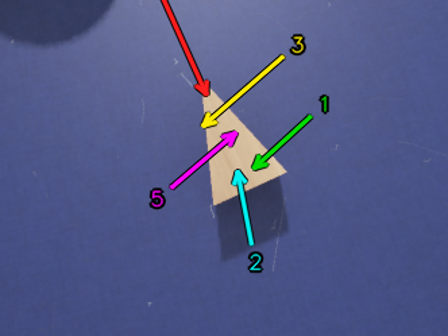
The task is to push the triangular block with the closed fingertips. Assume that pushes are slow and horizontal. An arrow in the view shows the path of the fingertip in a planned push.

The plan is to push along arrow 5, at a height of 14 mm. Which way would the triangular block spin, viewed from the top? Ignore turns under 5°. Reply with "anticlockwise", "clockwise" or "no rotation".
clockwise
